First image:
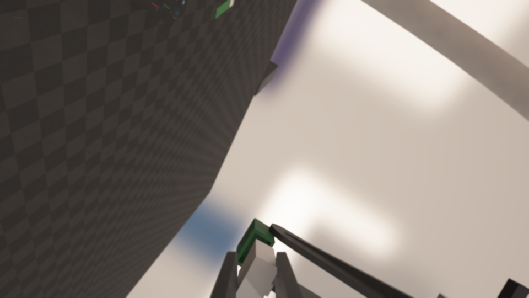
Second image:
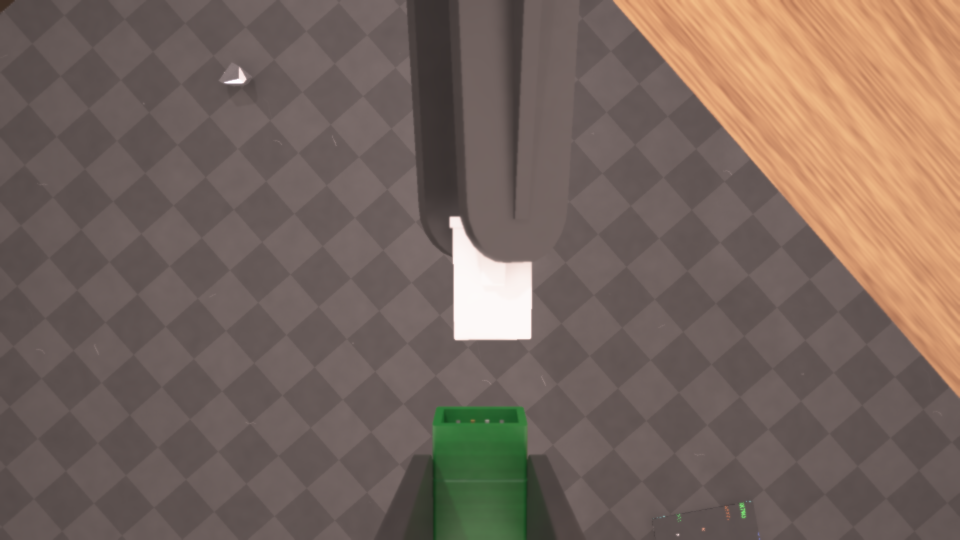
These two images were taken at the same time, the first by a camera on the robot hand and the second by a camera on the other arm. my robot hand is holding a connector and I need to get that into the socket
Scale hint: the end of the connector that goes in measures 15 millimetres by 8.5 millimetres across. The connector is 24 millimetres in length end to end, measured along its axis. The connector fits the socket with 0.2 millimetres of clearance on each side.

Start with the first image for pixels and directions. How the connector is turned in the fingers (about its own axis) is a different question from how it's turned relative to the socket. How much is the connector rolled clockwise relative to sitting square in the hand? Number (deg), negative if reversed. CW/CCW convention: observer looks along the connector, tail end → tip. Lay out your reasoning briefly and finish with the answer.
Across its tip, its midline runs from (247, 254) to (265, 264)
Square in the fingers, that would run from (246, 259) to (266, 259)
So it's rolled about 28° clockwise
So: 28
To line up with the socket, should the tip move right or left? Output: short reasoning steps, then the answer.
Tip at (256, 259), socket at (254, 252)
Gap along the axis ≈ 16.4 mm
Pushed straight in, it lands at (256, 247)
Its miss has a component of 1.8 px right
Scale that way ≈ 2.15 px/mm
Offset = 1.8 / 2.15 = 0.8 mm
So: Left
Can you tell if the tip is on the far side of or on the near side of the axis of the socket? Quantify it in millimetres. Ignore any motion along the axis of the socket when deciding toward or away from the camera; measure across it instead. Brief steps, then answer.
The first image: tip at (256, 259), socket at (254, 252)
The second image: tip at (491, 335), socket at (479, 415)
Let g be the gap along the axis, d the offset away from the first image's camera, and s the offset to the right in the first image
s ≈ 0.8 mm
In the first image it looks 3.0 mm out along the axis: 0.31 g + 0.95 d - 0.01 s = 3.0
In the second image it looks 15.7 mm out along the axis: 0.95 g - 0.16 d - 0.27 s = 15.7
Solving: g = 16.4 mm, d = -2.2 mm
So: 2.2 mm to the near side
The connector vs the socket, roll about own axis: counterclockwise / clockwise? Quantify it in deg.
3° counterclockwise
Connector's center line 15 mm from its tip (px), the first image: (256, 273)
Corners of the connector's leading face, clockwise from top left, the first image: (256, 238), (274, 248), (256, 280), (238, 270)
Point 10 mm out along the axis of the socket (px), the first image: (254, 259)
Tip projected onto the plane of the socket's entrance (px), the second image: (491, 415)
